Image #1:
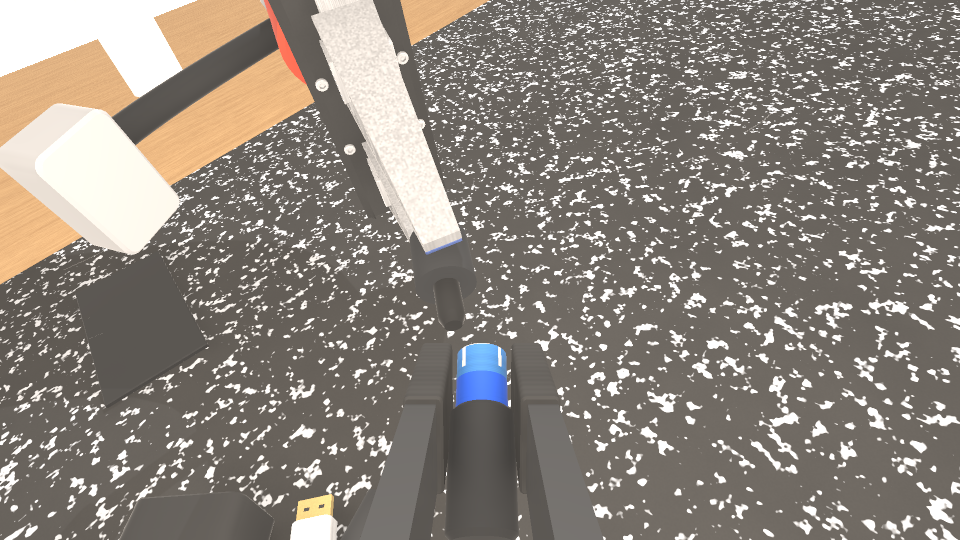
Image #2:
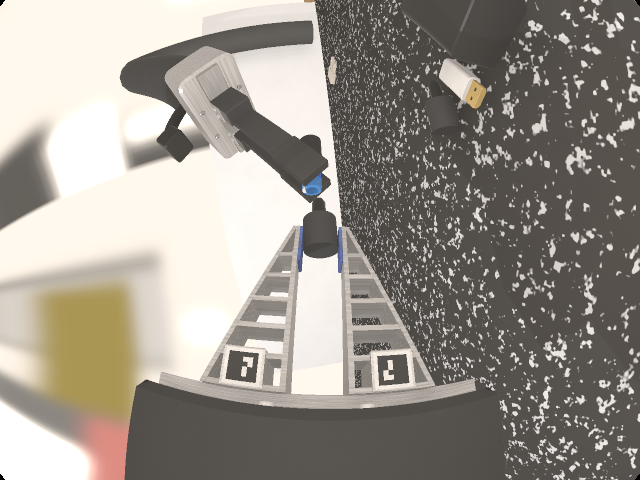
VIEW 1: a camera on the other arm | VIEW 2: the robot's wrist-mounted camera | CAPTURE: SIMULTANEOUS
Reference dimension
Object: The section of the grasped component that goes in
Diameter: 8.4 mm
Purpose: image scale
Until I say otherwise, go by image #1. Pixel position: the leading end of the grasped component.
(453, 325)
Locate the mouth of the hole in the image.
(481, 354)
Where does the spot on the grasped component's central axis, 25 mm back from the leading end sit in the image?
(442, 262)
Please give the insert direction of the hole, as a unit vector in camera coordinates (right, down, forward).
[0.00, 0.78, -0.62]
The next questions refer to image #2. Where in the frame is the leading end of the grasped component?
(318, 200)
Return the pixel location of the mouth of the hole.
(312, 190)
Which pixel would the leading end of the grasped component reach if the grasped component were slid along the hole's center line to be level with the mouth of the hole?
(317, 183)
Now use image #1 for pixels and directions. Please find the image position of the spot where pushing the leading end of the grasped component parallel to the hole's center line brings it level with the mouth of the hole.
(451, 362)
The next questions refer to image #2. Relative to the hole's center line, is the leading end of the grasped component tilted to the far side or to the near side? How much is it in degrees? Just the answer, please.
Far side, 11°
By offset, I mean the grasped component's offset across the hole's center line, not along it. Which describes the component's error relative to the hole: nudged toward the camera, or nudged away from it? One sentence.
It's nudged toward the camera.
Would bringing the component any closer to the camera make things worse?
Yes
